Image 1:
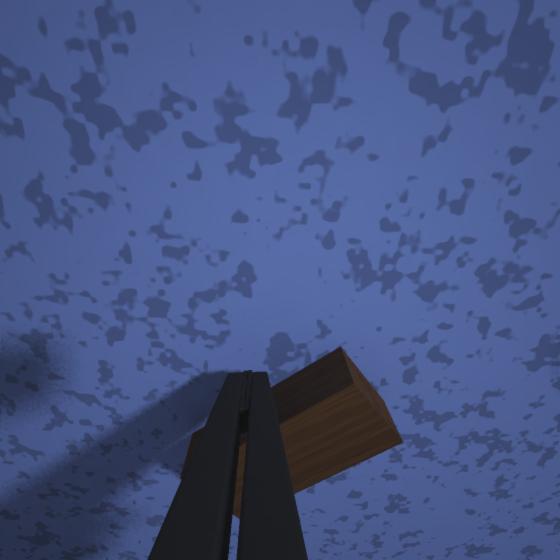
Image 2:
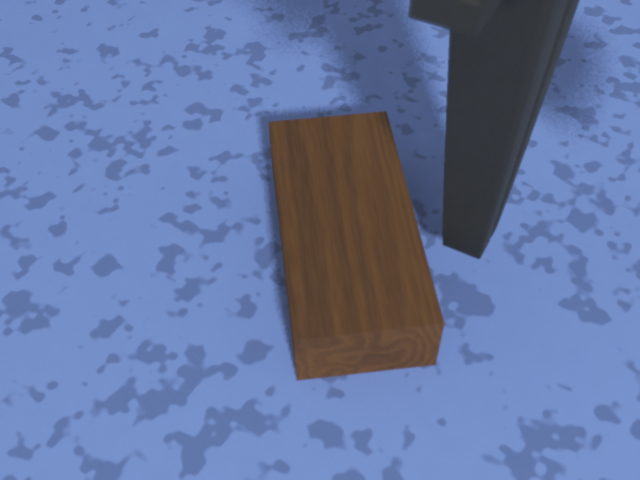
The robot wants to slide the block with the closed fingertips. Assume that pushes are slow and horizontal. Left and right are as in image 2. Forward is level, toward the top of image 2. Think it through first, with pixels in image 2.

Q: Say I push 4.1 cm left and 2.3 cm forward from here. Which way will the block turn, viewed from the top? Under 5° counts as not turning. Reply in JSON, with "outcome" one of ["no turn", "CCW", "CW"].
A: Center of mass: (345, 233)
Path: (469, 238) to (329, 183)
Looking along the push, its line passes 1.5 cm right of the center of mass.
Pushing on the right turns it counterclockwise.
Answer: {"outcome": "CCW"}
